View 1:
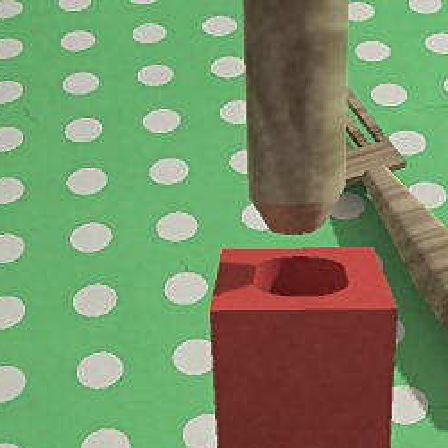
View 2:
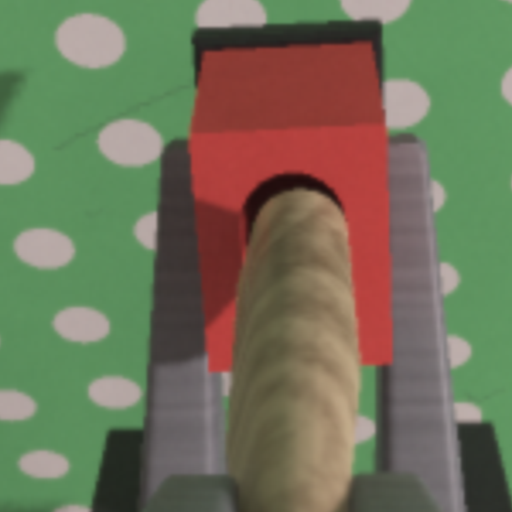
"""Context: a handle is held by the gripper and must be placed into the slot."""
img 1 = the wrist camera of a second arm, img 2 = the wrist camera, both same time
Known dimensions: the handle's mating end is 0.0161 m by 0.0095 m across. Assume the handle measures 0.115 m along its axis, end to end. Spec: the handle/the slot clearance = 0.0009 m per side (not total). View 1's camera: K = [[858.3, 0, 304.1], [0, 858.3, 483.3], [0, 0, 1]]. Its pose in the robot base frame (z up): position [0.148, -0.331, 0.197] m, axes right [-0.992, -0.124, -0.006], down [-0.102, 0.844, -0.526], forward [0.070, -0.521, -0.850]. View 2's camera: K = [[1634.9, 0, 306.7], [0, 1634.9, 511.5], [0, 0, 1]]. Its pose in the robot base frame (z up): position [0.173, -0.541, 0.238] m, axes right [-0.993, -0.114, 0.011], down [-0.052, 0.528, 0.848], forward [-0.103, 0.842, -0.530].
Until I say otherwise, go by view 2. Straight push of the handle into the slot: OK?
No. Roll the handle 19° anticlockwise, as seen from its tail end. Move the handle 2 mm away from the viewer. Then guide it straight in.
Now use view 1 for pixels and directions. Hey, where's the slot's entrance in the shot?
(300, 275)
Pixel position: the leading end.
(298, 225)
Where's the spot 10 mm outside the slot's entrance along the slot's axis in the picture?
(300, 190)
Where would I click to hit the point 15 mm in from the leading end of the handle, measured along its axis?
(297, 90)
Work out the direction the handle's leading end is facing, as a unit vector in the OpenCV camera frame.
[0.00, 0.87, 0.49]
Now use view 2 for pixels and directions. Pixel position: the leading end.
(291, 251)
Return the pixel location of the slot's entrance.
(294, 253)
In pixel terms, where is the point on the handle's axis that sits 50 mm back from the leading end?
(292, 475)
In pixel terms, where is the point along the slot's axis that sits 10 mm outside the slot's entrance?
(294, 287)
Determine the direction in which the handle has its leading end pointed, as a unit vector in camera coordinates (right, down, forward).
[-0.01, -0.48, 0.87]
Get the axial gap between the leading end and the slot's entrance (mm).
5 mm
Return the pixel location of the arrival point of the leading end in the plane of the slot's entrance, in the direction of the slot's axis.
(291, 233)
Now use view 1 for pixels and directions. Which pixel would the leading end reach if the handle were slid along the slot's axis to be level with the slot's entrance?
(298, 270)
